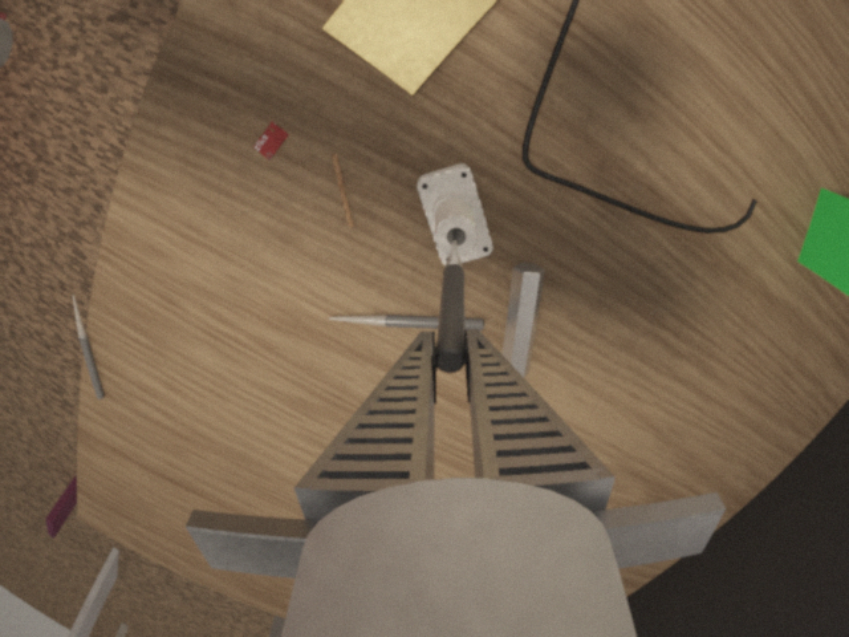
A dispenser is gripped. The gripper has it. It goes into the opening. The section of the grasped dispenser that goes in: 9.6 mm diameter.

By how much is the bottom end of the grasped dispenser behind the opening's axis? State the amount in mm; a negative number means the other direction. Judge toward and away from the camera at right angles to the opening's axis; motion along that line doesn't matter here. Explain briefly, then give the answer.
Tip at x=454, y=241, opening at x=456, y=236
Gap along the axis ≈ 8.3 mm
Pushed straight in, it lands at x=454, y=237
Its miss has a component of 0.3 px away from the viewer
Scale that way ≈ 1.63 px/mm
Offset = 0.3 / 1.63 = 0.2 mm
Answer: +0.2
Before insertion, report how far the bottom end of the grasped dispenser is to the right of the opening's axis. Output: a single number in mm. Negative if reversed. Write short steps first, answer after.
Tip at x=454, y=241, opening at x=456, y=236
Gap along the axis ≈ 8.3 mm
Pushed straight in, it lands at x=454, y=237
Its miss has a component of 2.2 px to the left
Scale that way ≈ 1.72 px/mm
Offset = 2.2 / 1.72 = 1.3 mm
Answer: -1.3
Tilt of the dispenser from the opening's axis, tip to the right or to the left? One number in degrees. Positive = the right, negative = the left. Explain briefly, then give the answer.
Tip at x=454, y=241
50 mm back along its center line: x=453, y=275
If it were straight, that would be at x=458, y=275
The difference has a component of 4.6 px to the left
At about 2.14 px/mm, that's 4.6 / 2.14 = 2.1 mm
Its back end leans asin(2.1 / 50) = 2° that way, so its tip points to the right
Answer: +2
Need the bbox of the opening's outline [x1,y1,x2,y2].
[446, 227, 466, 246]
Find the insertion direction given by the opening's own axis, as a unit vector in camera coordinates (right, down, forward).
[0.03, -0.46, 0.89]
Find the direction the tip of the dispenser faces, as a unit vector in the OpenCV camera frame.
[0.07, -0.47, 0.88]
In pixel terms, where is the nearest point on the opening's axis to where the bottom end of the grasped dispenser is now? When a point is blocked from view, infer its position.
x=456, y=241
